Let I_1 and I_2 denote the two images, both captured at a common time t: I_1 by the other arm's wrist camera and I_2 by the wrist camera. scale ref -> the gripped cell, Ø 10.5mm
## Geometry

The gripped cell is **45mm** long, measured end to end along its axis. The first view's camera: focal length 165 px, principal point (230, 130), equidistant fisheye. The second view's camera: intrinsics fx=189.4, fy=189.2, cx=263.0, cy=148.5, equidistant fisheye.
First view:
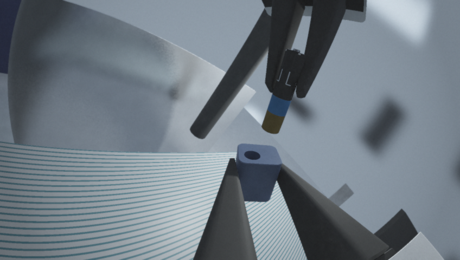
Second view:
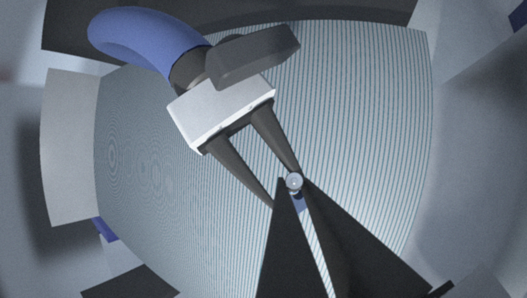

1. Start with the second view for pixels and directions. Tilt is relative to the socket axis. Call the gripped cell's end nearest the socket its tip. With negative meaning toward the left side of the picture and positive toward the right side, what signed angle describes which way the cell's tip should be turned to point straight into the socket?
-9.0°
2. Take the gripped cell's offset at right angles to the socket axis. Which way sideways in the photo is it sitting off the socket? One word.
left
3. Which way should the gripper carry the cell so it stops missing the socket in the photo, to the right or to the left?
It should carry it to the right.
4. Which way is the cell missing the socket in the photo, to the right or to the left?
It's missing it to the left.
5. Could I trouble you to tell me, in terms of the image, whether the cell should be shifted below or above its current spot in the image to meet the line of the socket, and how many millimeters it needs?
Below, 4 mm
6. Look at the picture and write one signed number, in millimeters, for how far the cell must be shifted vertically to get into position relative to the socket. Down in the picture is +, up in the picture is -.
+4 mm
